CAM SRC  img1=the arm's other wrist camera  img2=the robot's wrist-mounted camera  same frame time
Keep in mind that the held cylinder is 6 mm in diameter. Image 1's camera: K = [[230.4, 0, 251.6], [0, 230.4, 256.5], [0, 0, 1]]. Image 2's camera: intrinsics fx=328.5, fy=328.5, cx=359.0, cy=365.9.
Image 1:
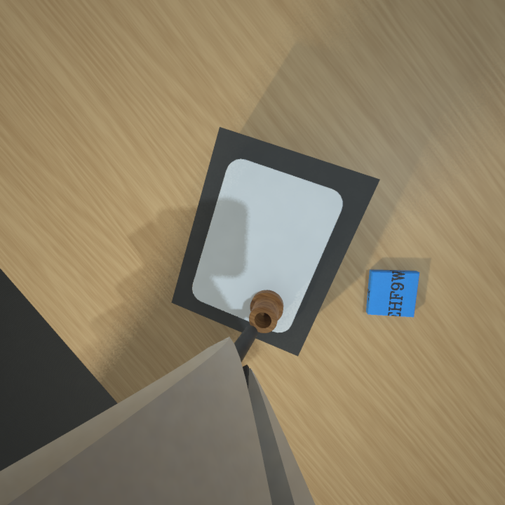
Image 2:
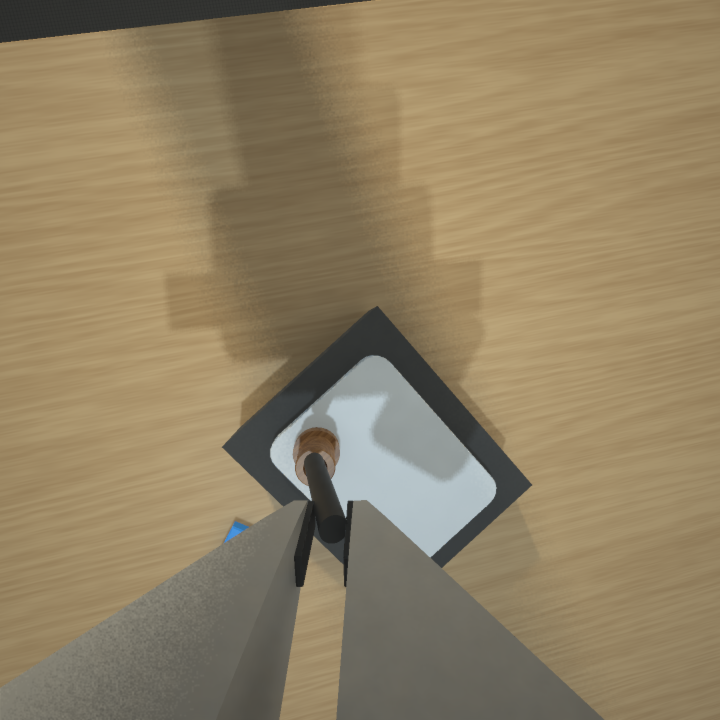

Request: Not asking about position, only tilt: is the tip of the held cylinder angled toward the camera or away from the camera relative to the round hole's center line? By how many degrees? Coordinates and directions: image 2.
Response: away, 1°

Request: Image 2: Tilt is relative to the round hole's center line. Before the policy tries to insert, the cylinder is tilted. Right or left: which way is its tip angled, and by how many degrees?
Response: Left, 8 degrees

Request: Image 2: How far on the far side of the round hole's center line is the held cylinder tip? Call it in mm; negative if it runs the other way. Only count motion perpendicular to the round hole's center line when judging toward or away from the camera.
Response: -4.8

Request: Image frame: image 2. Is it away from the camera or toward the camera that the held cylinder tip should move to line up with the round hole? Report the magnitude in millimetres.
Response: away, 4.8 mm
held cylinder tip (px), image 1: (251, 332)
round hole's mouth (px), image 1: (262, 320)
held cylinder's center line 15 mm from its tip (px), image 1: (240, 347)
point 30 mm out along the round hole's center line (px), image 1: (250, 361)
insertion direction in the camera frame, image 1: [0.18, -0.20, 0.96]
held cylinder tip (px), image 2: (313, 462)
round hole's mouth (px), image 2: (315, 468)
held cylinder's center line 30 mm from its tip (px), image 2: (329, 513)
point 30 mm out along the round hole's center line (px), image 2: (311, 519)
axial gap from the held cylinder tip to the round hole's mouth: 7.0 mm
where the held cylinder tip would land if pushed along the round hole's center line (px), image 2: (314, 453)
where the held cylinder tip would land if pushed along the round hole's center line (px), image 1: (253, 324)
